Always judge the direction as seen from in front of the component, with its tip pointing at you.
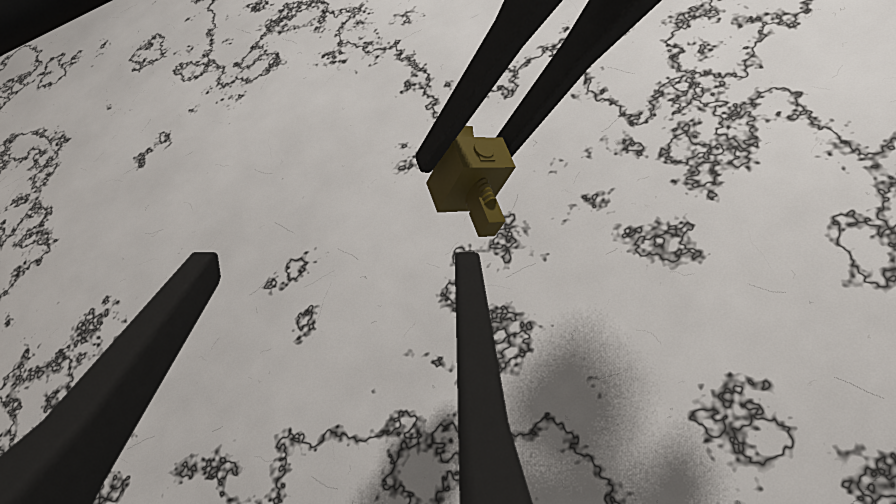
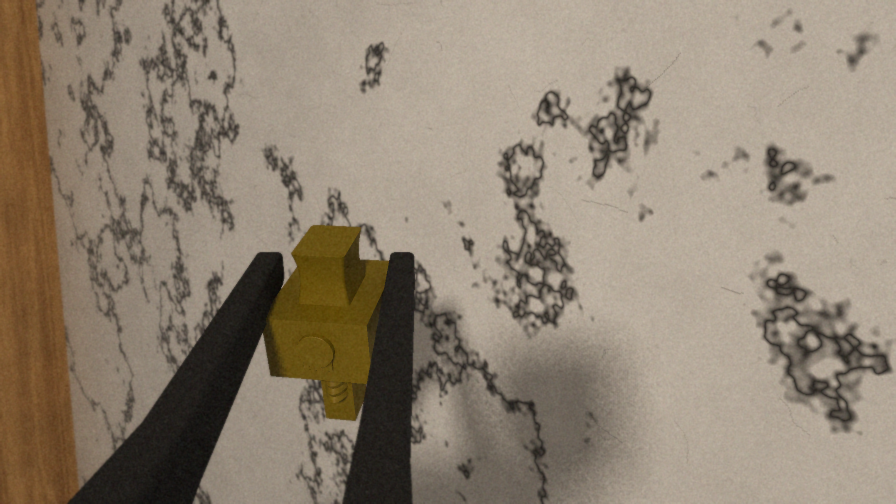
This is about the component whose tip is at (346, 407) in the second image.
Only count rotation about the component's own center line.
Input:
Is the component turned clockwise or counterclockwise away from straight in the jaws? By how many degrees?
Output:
counterclockwise, 9 deg
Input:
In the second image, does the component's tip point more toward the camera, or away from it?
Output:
away
